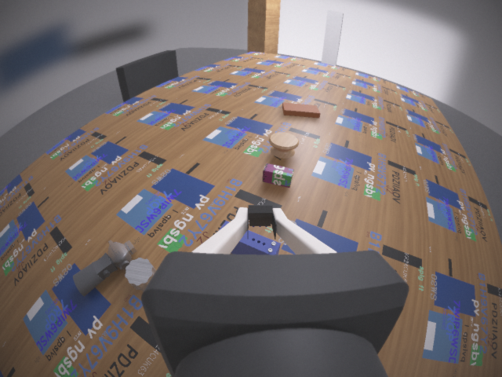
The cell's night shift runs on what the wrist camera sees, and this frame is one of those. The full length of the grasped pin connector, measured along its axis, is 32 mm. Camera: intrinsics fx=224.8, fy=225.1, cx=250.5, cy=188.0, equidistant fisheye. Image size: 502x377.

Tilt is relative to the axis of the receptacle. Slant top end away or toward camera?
away

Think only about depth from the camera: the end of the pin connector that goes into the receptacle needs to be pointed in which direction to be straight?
Toward the camera

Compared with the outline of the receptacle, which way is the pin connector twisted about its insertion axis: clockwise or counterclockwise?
It's twisted counterclockwise.

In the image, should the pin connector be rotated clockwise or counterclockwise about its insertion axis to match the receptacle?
clockwise

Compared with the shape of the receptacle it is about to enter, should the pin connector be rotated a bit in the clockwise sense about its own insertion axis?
Yes
